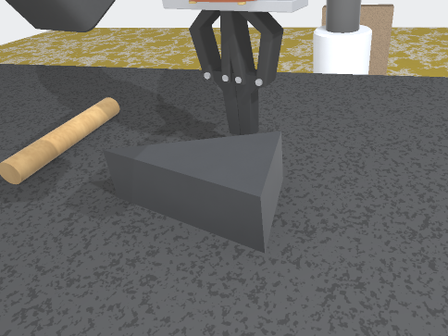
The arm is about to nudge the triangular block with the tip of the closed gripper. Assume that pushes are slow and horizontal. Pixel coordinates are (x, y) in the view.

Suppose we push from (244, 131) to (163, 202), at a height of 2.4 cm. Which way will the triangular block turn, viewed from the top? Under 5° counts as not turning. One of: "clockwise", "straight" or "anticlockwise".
anticlockwise
